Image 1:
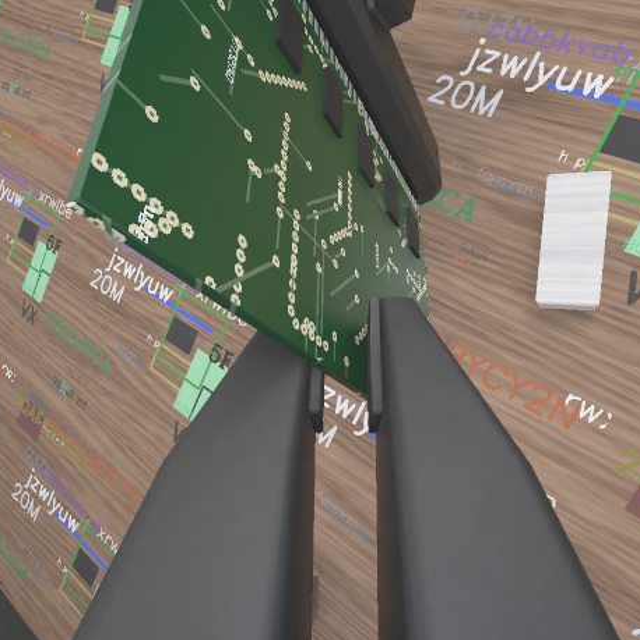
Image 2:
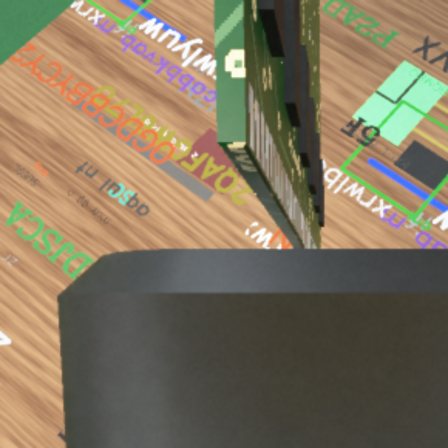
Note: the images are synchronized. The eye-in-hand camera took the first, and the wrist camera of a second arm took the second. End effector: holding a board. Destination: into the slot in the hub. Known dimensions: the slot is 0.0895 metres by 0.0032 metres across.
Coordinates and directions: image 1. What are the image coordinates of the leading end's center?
[346, 82]
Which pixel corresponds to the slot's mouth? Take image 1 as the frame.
[346, 73]
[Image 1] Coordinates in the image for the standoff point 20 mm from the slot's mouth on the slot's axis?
[346, 138]
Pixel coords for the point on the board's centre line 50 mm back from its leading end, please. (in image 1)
[347, 286]
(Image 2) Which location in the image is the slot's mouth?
[310, 298]
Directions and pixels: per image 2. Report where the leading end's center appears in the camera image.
[300, 251]
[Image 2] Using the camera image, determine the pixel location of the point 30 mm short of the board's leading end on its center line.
[298, 25]
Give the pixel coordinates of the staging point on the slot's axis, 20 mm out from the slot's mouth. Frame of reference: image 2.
[309, 156]
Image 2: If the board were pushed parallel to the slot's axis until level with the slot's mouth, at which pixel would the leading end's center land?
[301, 298]
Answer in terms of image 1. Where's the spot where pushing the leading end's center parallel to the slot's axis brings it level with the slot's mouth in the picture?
[346, 62]
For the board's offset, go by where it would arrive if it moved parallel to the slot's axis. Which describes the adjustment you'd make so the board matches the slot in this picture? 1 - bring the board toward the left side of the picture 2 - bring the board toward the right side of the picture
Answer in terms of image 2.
2
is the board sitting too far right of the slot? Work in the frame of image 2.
no
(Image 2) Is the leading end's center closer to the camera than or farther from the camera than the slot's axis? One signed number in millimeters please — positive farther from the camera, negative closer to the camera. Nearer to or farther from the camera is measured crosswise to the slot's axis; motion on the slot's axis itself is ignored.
-2
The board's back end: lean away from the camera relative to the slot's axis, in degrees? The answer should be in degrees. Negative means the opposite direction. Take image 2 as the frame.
0
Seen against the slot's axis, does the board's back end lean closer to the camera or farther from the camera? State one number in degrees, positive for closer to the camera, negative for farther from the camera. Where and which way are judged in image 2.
0
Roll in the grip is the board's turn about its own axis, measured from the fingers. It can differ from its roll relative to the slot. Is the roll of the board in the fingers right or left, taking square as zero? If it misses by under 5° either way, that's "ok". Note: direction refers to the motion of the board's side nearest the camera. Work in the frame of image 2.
Right
